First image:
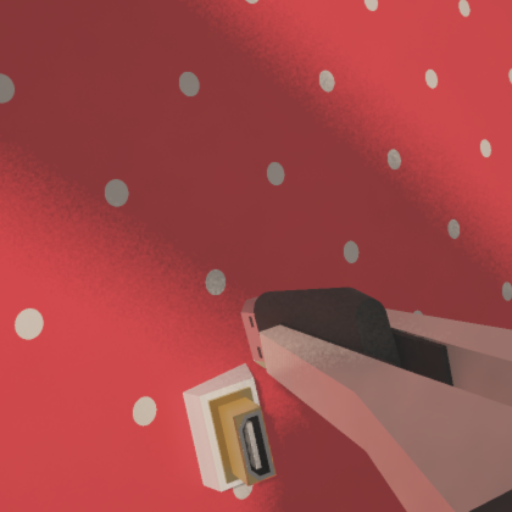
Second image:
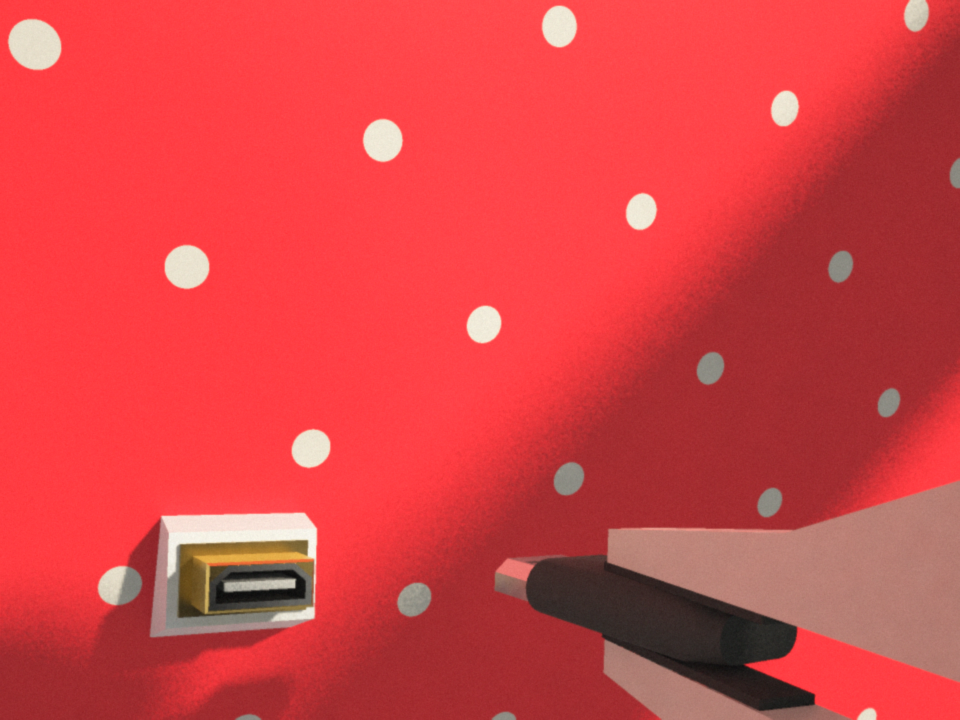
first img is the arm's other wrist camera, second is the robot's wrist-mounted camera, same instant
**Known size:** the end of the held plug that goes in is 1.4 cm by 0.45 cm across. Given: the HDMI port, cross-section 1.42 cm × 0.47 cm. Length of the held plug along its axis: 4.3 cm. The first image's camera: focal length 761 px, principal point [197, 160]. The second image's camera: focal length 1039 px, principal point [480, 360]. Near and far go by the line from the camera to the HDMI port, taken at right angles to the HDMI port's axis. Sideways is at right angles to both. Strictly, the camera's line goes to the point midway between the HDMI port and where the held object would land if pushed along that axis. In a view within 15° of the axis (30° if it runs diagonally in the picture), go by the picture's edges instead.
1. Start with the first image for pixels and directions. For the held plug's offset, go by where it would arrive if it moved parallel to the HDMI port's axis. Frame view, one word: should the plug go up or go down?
down
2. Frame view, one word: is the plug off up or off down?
up
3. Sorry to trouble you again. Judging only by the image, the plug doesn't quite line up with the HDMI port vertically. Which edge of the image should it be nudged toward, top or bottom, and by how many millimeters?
Bottom, 21.4 mm
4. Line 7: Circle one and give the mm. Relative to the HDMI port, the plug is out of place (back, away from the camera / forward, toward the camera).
Forward, toward the camera, 26.0 mm
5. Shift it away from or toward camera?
Away
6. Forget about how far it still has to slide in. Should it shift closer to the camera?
No
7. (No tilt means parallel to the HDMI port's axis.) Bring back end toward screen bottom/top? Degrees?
Toward screen bottom, 7°
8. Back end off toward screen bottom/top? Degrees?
Toward screen top, 7°
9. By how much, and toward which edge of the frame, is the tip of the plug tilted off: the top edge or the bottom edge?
7° toward the bottom edge
